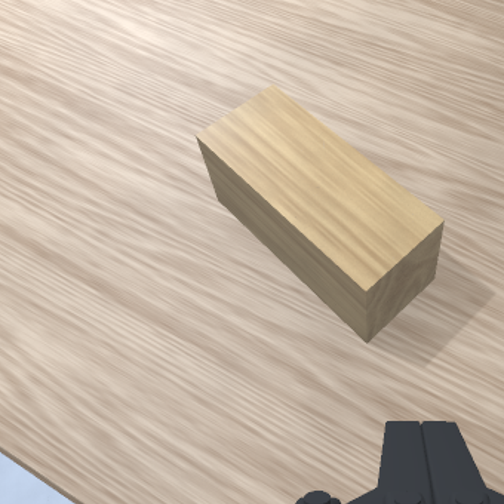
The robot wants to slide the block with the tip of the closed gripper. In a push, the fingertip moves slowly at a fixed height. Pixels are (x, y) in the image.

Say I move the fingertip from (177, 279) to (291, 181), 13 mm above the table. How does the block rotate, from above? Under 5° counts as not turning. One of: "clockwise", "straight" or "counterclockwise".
clockwise
